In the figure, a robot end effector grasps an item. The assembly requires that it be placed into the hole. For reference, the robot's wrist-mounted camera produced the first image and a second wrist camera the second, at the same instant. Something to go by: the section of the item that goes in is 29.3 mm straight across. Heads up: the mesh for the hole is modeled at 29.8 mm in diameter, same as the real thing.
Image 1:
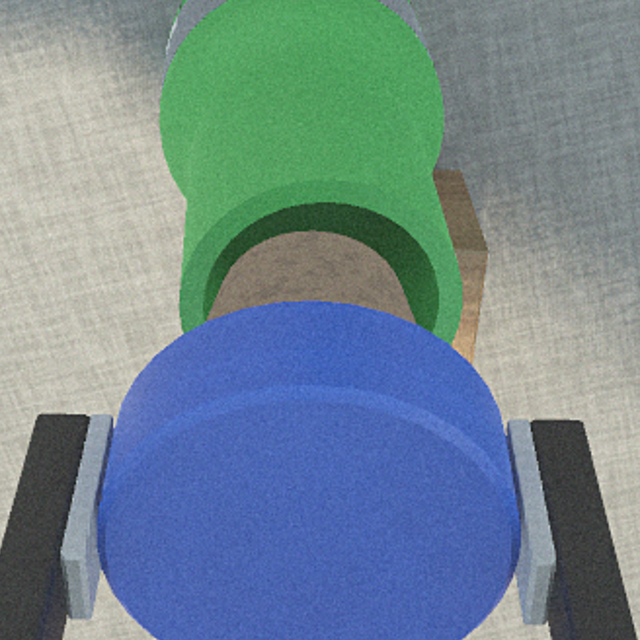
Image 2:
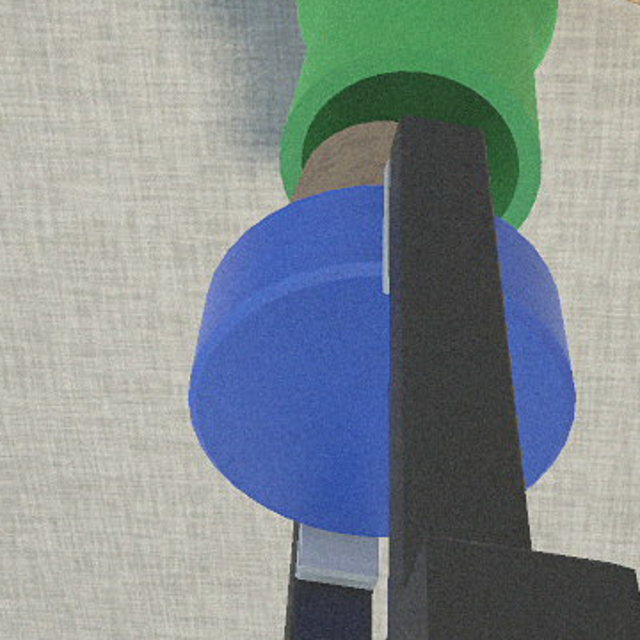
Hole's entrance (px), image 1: (321, 306)
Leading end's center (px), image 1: (311, 308)
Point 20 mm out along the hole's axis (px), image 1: (331, 401)
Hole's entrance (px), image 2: (409, 168)
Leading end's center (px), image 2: (384, 191)
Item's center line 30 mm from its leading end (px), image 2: (382, 352)
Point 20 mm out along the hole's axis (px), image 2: (400, 253)
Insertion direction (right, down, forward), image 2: [0.07, -0.46, 0.88]
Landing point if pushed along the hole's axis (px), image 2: (386, 172)
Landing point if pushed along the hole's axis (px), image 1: (309, 287)
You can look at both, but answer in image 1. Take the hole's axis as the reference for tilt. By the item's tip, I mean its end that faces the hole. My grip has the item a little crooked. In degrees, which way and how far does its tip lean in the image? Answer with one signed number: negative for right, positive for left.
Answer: -4°
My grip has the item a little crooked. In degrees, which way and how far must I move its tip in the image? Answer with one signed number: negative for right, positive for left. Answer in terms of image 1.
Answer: 4°
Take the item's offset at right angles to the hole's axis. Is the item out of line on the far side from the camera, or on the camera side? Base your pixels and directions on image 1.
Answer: On the camera side, 3.0 mm.
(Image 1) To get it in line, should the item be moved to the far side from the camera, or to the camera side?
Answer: To the far side from the camera, 3.0 mm.
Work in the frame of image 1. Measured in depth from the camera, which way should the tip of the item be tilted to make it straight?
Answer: Away from the camera
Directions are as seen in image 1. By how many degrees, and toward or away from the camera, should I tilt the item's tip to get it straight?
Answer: 4 degrees, away from the camera.
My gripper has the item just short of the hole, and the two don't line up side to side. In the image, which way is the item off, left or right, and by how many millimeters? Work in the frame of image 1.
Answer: Left, 1.3 mm
